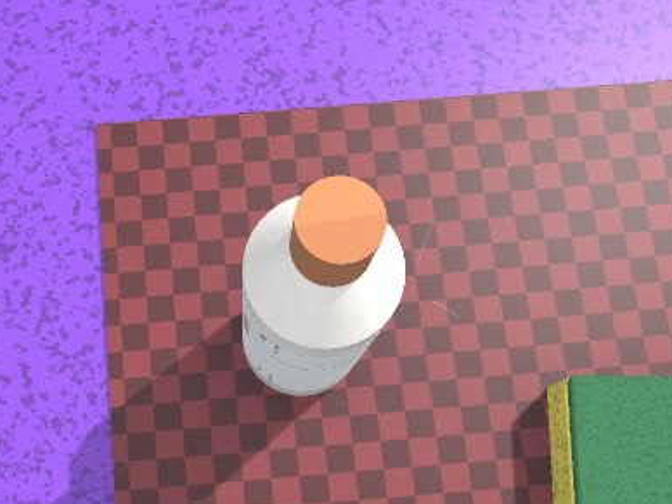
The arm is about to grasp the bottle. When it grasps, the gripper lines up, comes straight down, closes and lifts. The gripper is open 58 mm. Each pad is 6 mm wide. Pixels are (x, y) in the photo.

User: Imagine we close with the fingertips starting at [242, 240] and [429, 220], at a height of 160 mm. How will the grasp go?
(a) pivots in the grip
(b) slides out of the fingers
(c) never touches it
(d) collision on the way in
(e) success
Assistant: e
